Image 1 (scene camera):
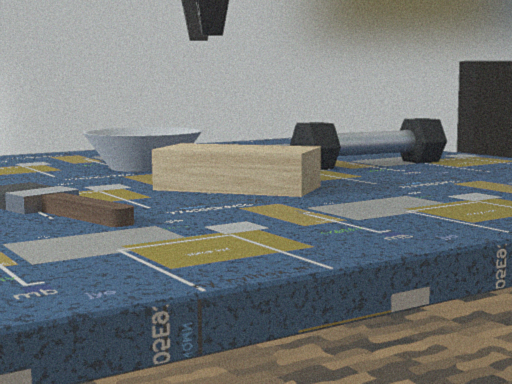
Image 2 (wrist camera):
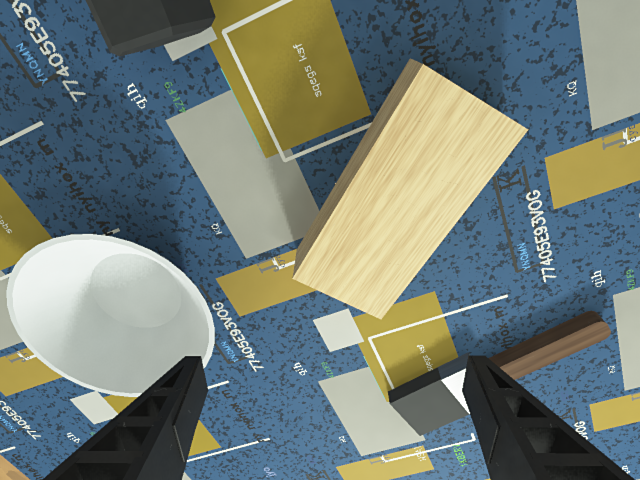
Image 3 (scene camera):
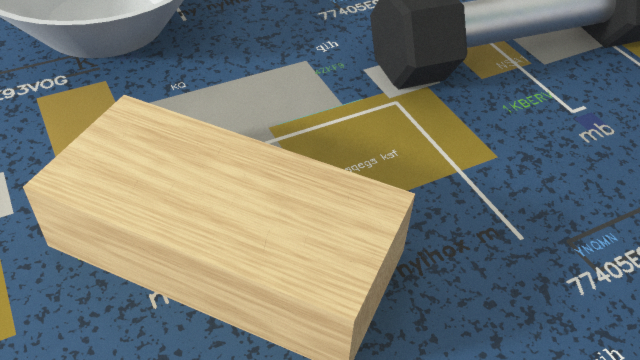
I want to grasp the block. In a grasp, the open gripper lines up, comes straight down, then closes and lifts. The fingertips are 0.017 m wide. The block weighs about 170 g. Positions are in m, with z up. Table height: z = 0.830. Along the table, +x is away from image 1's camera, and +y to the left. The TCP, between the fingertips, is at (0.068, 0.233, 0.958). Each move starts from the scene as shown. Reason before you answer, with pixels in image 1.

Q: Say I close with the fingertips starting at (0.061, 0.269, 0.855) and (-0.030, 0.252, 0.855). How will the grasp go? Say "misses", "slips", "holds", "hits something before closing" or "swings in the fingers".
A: Open fingertips: (166, 156) and (175, 168)
Their height above the table: 0.025 m
Way in: a finger hits the block at (175, 146).
Answer: hits something before closing

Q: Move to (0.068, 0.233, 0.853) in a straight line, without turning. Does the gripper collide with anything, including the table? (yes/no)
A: Path of the gripper's tip: (205, 38) to (207, 158)
Height above the table: 0.128 m to 0.023 m
After 0.094 m, a finger hits the block at (223, 149).
Answer: yes

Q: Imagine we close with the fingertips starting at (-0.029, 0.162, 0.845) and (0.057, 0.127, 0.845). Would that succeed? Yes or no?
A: Open fingertips: (290, 181) and (325, 167)
Their height above the table: 0.015 m
Way in: clear.
The fingers overlap it by 0.020 m from their tips.
Width at the pads: 0.060 m
Once gripped, the pads press on it head-on.
Weight: about 170 g
Center of mass: (237, 168), 0.064 m horizontally from the middle of where it's gripped
The pads can hold that.
Answer: Yes

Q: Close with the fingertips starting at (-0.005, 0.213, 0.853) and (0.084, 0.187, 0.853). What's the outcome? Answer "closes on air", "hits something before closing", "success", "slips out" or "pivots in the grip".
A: Open fingertips: (226, 167) and (257, 155)
Their height above the table: 0.023 m
Way in: clear.
The fingers overlap it by 0.012 m from their tips.
Width at the pads: 0.061 m
Once gripped, the pads press on it head-on.
Weight: about 170 g
Center of mass: (237, 168), 0.004 m horizontally from the middle of where it's gripped
The pads can hold that.
Answer: success

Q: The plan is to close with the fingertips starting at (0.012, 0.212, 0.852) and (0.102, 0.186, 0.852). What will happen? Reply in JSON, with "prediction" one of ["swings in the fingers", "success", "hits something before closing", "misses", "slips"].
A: Open fingertips: (228, 166) and (258, 155)
Their height above the table: 0.022 m
Way in: a finger hits the block at (237, 151).
Answer: {"prediction": "hits something before closing"}

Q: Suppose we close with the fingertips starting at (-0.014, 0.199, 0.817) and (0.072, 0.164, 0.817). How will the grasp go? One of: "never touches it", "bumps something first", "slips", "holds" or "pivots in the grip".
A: Open fingertips: (244, 213) and (284, 196)
Their height above the table: -0.013 m
Way in: a finger hits the table at (234, 197).
Answer: bumps something first
